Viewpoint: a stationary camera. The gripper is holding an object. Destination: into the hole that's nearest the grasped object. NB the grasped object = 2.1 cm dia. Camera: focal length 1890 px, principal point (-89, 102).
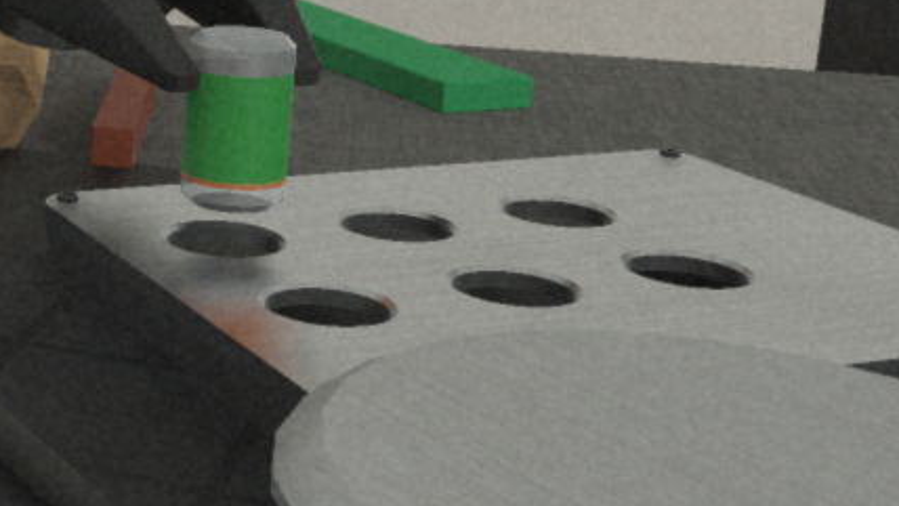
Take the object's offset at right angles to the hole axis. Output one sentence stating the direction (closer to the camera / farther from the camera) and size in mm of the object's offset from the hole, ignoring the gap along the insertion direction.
The object is 3.2 mm farther from the camera.

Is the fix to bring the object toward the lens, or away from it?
Toward the lens, 3.2 mm.

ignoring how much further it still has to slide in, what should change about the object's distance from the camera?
make it closer

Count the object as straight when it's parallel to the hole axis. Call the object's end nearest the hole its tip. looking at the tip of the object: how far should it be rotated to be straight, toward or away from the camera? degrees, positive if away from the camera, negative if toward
+2°

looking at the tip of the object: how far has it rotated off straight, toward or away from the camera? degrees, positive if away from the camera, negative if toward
-2°

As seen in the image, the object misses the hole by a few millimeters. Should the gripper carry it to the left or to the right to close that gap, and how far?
To the left, 1.1 mm
